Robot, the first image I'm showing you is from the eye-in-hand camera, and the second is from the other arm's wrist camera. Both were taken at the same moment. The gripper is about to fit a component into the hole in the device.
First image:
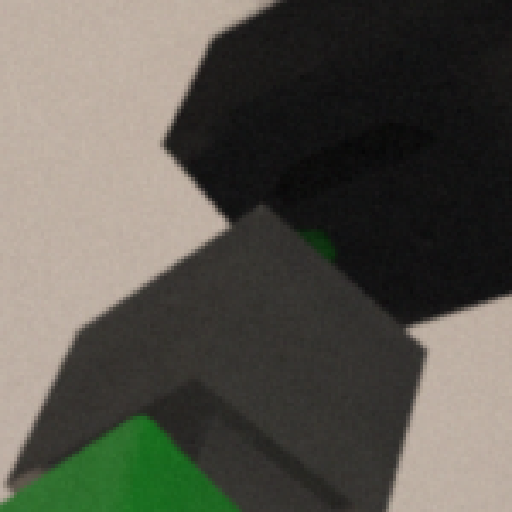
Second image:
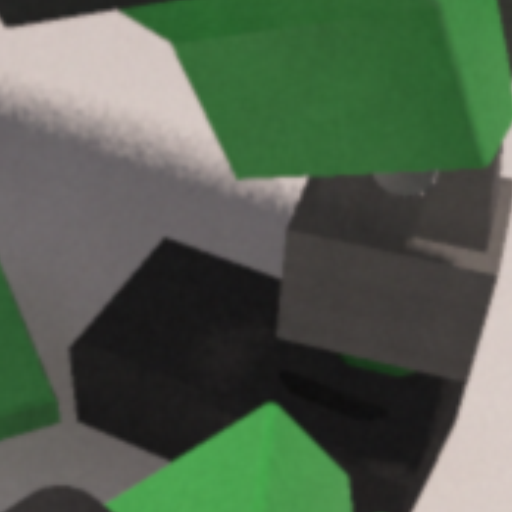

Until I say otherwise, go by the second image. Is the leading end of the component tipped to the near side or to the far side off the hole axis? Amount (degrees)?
0°

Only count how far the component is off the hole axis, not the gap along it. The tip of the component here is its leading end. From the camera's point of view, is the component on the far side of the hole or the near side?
The near side

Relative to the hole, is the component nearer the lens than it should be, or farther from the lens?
Nearer

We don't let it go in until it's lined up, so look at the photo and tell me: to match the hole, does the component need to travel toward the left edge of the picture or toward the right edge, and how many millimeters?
Toward the left edge, 4.3 mm

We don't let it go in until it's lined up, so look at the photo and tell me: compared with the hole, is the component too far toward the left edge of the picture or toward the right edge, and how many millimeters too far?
Toward the right edge, 4.3 mm

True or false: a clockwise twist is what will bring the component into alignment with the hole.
True

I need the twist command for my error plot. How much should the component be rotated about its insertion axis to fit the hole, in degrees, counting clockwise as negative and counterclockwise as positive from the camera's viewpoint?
-10°
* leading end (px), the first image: [274, 254]
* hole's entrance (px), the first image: [346, 161]
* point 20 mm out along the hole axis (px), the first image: [276, 367]
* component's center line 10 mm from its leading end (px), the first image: [236, 358]
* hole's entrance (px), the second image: [330, 398]
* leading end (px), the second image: [374, 366]
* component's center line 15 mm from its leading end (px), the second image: [394, 262]
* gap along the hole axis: 7.3 mm
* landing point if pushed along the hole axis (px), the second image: [366, 410]
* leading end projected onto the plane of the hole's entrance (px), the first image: [299, 186]

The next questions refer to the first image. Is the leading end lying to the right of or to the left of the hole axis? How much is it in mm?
2.6 mm left

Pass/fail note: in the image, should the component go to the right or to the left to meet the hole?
To the right
